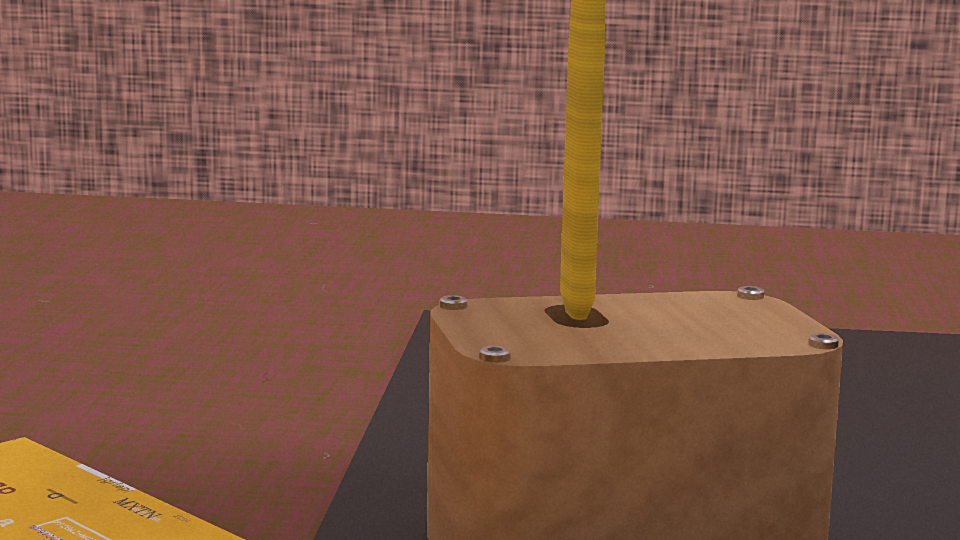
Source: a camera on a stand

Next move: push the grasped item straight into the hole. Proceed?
Yes. It's lined up and straight, so guide it straight in.
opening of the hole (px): (576, 315)
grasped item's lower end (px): (576, 315)
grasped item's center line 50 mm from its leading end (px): (586, 43)
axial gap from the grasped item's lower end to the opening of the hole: 0.2 mm
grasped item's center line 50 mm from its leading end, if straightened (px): (586, 43)
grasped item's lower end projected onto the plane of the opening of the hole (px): (576, 315)
